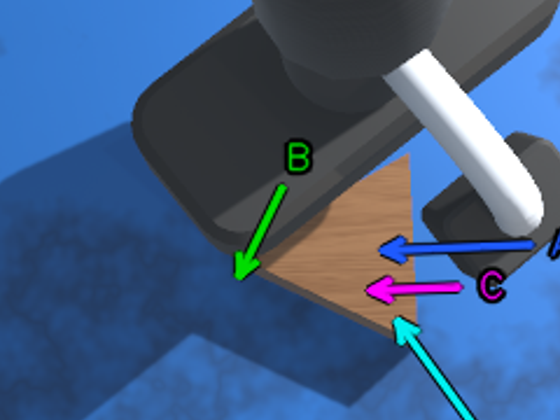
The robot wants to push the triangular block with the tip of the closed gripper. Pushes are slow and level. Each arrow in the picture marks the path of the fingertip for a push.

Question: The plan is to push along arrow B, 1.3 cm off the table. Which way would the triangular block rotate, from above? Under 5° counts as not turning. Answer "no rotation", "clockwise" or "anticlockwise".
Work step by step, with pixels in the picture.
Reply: The push goes from [282, 187] to [239, 275].
In the picture, it goes mostly down.
The center of mass is at [352, 254].
The push's line passes left of the center of mass.
Pushing down, left of the center of mass, turns it counterclockwise.
Answer: anticlockwise
